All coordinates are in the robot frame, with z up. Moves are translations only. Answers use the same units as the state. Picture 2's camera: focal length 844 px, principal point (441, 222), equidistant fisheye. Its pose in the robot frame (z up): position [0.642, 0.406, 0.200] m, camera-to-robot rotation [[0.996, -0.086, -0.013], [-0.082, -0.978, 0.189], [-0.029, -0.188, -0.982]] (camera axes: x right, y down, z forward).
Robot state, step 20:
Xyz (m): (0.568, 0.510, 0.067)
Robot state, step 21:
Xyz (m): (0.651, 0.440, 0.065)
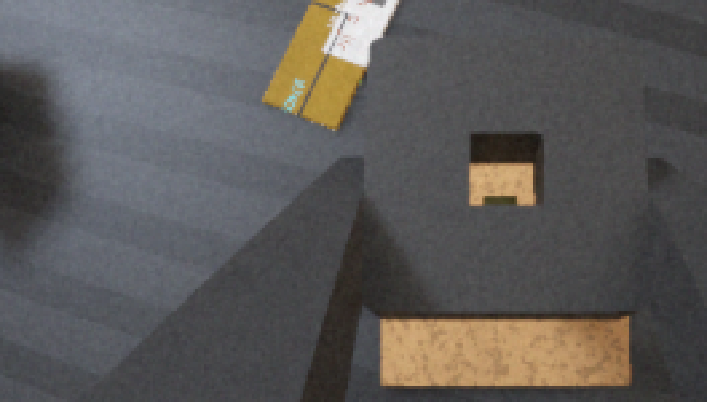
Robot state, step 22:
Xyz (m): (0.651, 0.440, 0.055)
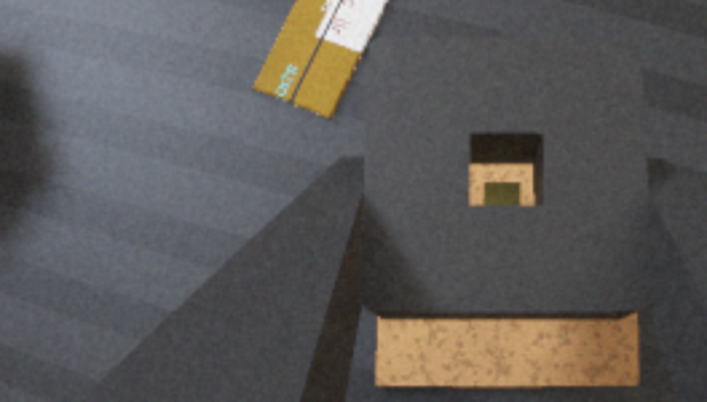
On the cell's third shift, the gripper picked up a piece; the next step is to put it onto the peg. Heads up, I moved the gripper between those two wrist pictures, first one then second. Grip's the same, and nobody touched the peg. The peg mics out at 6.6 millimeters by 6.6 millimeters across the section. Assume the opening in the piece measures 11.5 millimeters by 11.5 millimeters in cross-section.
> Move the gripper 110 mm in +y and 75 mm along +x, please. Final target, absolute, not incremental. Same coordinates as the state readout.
(0.726, 0.550, 0.055)
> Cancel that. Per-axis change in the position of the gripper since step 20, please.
(0.083, -0.070, -0.012)
